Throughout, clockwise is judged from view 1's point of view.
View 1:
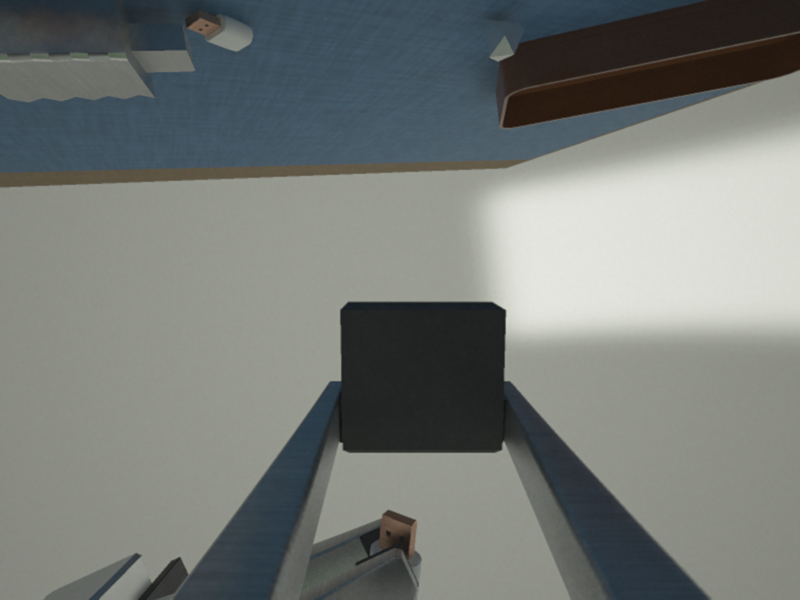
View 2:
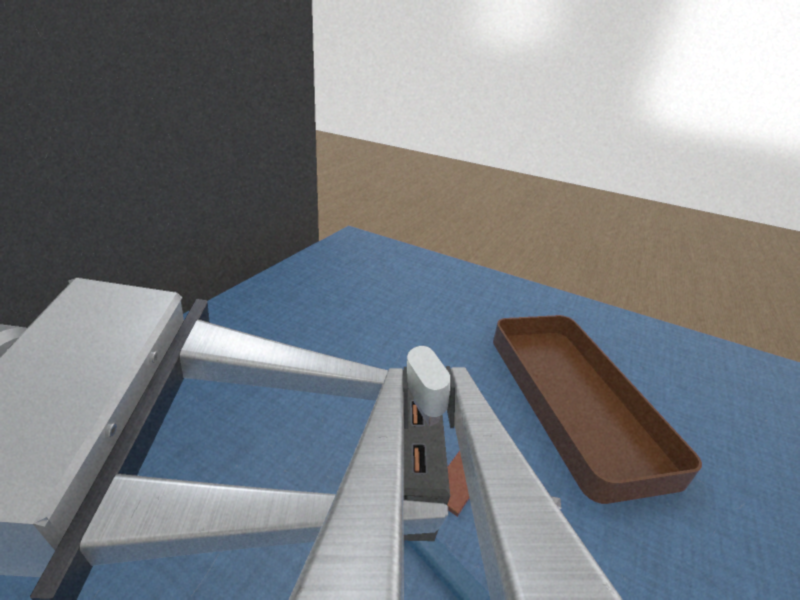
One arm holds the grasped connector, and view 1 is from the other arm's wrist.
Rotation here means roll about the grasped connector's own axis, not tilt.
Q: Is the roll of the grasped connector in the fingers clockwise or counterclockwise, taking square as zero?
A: Clockwise

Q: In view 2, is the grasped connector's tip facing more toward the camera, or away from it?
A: Away

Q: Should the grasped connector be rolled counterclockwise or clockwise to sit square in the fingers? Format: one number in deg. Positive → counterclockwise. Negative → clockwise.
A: 27.6
